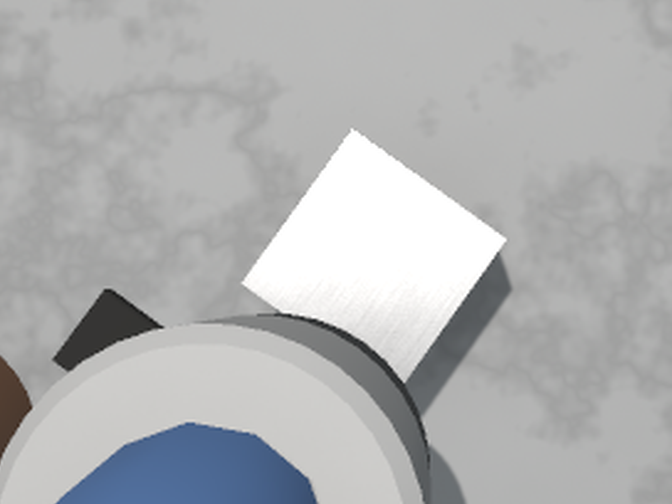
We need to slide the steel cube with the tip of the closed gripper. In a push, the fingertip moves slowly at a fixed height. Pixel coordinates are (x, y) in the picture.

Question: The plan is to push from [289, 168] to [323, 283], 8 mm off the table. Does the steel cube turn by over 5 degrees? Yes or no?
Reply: Yes
